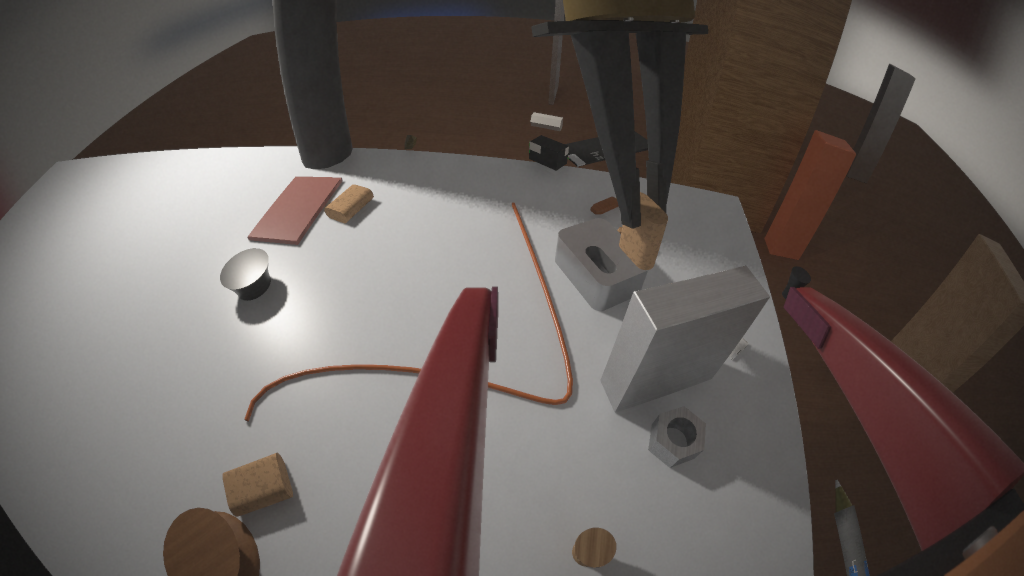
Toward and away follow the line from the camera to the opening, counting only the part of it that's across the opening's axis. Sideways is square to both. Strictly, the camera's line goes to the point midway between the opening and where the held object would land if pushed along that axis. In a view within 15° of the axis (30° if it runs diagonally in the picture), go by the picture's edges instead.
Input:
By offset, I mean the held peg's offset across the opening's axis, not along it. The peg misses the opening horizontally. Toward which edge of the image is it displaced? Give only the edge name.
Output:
right

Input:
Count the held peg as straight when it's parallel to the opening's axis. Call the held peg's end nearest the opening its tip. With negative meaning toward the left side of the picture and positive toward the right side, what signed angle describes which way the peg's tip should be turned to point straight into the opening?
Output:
-2°

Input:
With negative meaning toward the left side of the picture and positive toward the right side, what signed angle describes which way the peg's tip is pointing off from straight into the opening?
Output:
+2°

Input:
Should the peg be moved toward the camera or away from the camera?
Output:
away from the camera

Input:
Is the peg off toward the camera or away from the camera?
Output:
toward the camera

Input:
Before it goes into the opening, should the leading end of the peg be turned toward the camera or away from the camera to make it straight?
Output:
toward
